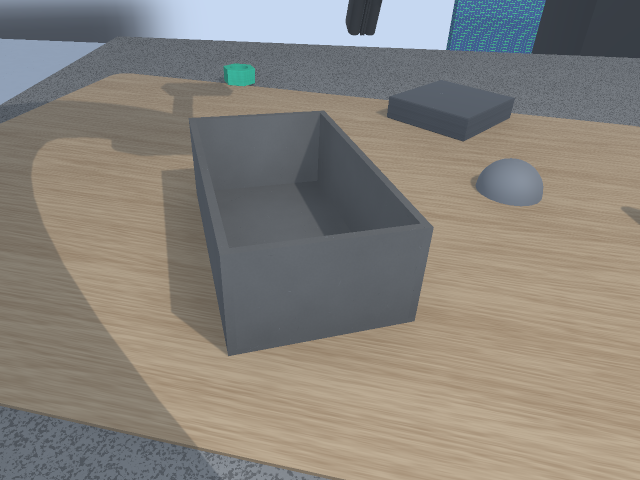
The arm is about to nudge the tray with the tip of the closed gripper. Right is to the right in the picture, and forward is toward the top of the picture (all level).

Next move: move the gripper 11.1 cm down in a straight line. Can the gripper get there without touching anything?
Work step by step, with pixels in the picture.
Path of the gripper's tip: (359, 27) to (345, 198)
Height above the table: 10.9 cm to -0.2 cm
After 8.0 cm, a finger hits the tray at (345, 134).
Answer: No
